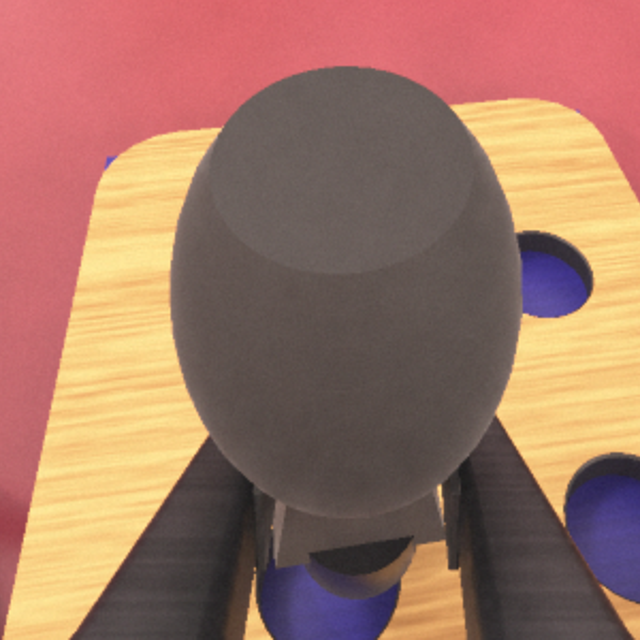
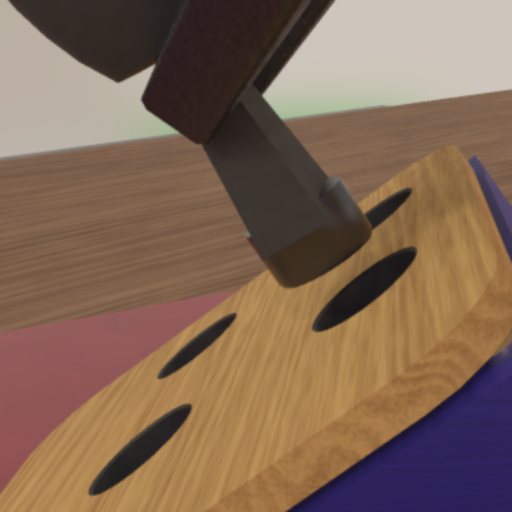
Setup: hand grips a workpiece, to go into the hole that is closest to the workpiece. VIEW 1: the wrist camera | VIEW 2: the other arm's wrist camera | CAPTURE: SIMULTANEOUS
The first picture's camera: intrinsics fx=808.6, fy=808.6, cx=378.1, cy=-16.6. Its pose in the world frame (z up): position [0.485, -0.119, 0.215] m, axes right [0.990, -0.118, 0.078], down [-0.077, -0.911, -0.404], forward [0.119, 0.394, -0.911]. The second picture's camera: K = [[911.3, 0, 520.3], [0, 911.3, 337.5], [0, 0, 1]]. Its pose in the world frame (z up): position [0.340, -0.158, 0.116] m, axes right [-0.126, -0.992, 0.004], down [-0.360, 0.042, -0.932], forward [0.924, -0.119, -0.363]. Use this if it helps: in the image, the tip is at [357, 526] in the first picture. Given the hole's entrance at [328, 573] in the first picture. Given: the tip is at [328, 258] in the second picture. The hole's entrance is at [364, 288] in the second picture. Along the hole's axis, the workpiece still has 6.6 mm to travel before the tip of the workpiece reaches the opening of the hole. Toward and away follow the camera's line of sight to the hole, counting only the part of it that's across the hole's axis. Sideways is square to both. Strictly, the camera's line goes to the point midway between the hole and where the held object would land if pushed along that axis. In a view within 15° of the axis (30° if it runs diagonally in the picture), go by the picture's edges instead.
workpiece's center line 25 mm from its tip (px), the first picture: [354, 452]
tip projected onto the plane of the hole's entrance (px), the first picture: [358, 548]
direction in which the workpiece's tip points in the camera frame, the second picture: [0.47, 0.79, 0.39]
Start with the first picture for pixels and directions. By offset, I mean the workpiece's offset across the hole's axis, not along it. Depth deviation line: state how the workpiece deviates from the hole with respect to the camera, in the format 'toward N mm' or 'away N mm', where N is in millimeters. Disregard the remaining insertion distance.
away 3 mm
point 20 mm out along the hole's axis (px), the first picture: [323, 504]
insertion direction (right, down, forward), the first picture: [0.00, 0.85, 0.52]
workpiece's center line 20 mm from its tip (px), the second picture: [258, 155]
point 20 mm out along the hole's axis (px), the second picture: [285, 191]
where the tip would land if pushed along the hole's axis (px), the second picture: [352, 288]
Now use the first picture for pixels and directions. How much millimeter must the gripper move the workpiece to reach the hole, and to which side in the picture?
5 mm to the left
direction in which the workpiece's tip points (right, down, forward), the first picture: [0.00, 0.79, 0.61]
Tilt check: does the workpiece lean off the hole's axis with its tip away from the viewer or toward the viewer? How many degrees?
5.9° away
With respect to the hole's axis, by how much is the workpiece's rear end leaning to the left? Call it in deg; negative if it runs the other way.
0.4
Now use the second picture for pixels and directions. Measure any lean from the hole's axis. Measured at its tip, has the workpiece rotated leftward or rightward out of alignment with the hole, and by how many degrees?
Leftward, 5.5°
